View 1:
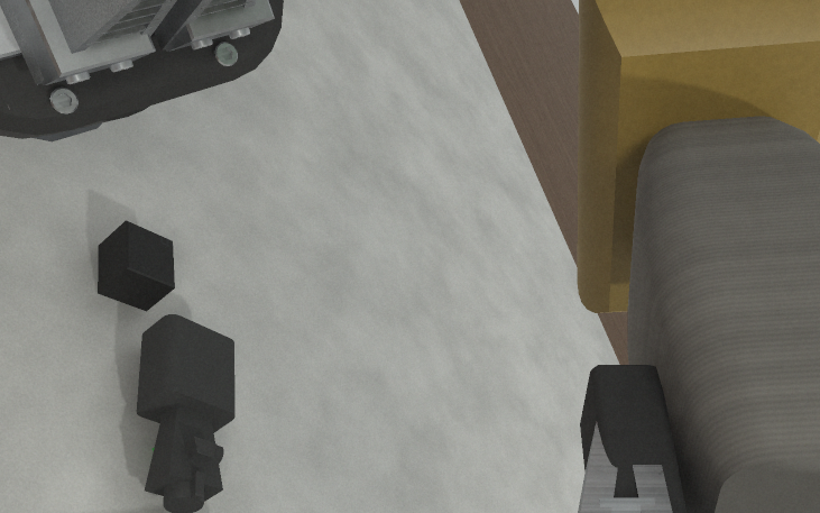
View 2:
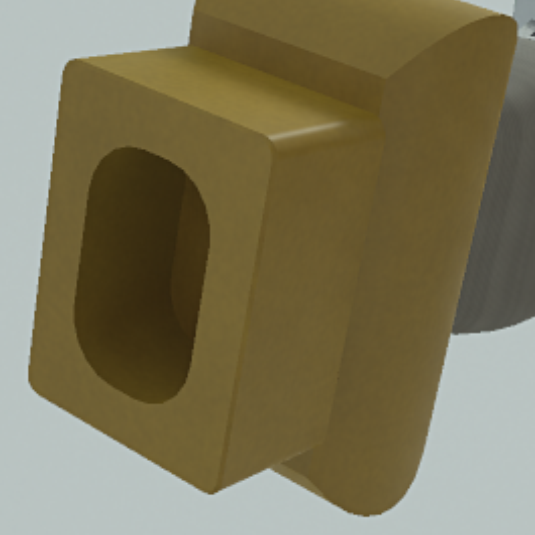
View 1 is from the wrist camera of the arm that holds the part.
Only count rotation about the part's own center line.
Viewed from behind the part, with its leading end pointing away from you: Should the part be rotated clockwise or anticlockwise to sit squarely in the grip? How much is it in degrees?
clockwise, 6 deg

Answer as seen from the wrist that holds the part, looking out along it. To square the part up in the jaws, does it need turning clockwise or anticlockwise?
clockwise

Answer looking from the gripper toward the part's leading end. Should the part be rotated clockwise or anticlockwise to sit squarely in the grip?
clockwise

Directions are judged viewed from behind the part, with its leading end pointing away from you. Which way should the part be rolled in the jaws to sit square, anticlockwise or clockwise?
clockwise
